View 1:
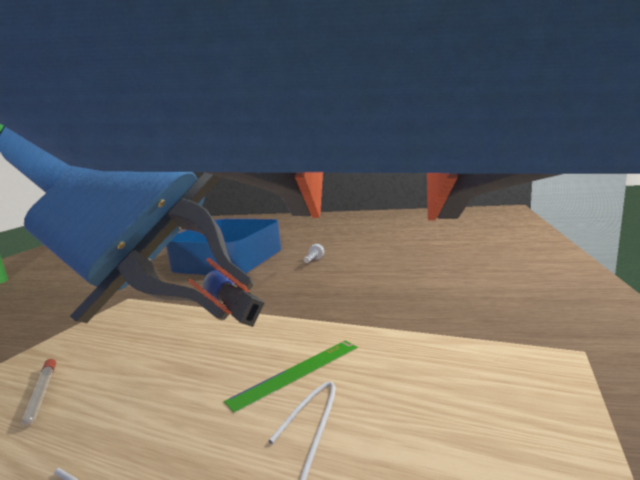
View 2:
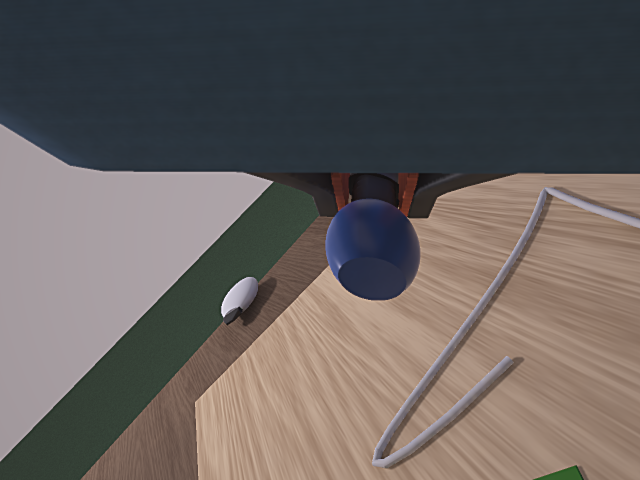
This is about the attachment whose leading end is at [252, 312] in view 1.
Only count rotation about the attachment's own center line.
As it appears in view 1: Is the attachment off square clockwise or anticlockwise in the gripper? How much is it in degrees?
Anticlockwise, 16°
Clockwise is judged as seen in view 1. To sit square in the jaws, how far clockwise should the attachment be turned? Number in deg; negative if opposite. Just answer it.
16
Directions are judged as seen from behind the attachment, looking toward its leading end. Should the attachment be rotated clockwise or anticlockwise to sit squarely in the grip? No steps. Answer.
Anticlockwise
